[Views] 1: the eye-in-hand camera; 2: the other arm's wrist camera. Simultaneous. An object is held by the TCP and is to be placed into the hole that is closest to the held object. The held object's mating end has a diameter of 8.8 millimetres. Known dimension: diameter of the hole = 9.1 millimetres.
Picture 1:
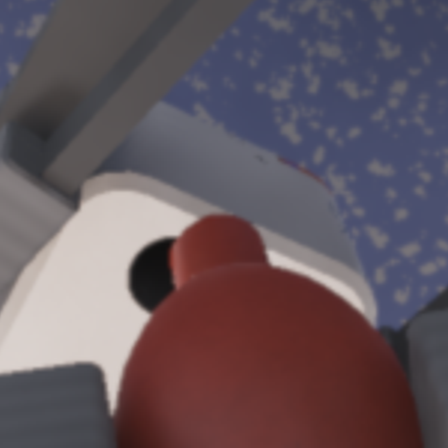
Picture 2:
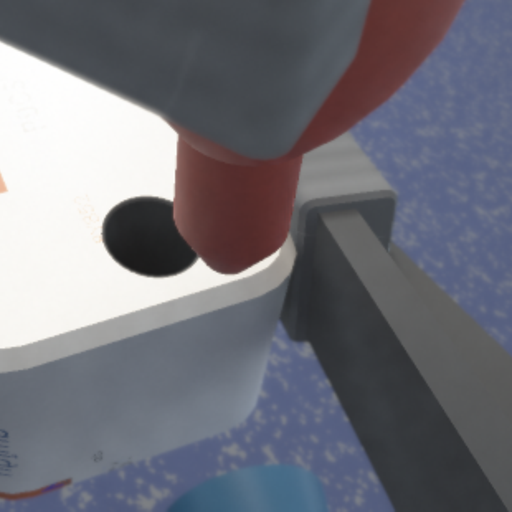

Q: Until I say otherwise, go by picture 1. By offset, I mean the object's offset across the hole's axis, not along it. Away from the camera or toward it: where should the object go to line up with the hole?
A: Away from it

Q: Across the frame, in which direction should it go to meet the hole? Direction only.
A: left
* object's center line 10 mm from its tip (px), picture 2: (235, 171)
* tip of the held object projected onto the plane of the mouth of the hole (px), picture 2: (214, 313)

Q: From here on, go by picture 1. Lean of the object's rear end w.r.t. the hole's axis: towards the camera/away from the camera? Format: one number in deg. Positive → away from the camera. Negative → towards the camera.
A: 1.8

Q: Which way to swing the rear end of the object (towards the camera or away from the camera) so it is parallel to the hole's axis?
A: towards

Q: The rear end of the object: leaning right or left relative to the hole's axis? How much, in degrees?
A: right, 1.0°

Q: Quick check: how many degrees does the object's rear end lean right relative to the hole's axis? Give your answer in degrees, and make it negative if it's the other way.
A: 1.0
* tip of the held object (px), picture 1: (212, 232)
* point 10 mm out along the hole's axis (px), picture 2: (158, 164)
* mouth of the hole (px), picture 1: (173, 278)
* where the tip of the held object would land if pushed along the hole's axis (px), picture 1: (204, 196)
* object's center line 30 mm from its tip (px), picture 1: (258, 409)
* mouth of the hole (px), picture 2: (151, 234)
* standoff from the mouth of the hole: 8.4 mm
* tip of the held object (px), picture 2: (225, 254)

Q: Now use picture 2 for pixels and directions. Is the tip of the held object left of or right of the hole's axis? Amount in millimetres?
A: right, 6.5 mm

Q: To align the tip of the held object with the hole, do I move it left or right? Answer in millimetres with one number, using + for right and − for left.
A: -6.5
